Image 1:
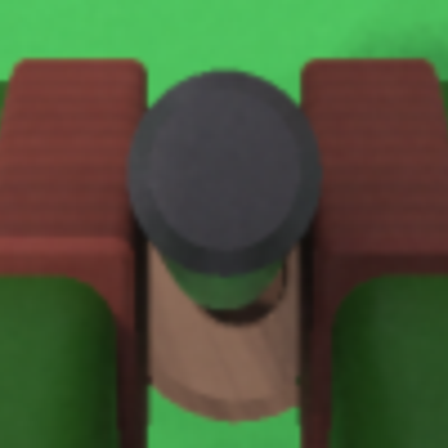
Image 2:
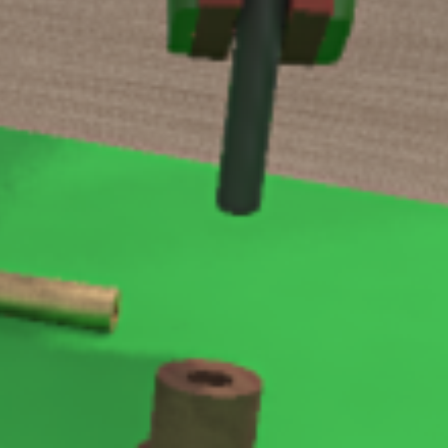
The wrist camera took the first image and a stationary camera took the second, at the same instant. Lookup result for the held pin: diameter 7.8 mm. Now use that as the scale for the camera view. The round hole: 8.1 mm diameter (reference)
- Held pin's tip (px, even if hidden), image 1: (223, 246)
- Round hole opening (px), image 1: (238, 271)
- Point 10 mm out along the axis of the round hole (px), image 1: (239, 265)
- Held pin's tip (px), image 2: (237, 210)
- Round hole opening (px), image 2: (209, 377)
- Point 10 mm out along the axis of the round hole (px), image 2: (216, 324)
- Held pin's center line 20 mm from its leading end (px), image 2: (251, 95)
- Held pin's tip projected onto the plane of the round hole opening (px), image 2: (216, 378)
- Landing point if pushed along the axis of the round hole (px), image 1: (223, 266)

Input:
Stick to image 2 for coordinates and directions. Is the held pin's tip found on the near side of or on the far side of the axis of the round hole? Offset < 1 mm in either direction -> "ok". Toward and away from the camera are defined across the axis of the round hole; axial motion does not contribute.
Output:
ok

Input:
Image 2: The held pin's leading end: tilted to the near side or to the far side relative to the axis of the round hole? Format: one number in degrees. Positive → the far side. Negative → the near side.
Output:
0

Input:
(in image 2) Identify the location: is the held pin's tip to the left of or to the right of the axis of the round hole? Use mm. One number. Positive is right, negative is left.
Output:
1

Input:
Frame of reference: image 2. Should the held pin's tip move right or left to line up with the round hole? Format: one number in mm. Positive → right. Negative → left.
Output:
-1
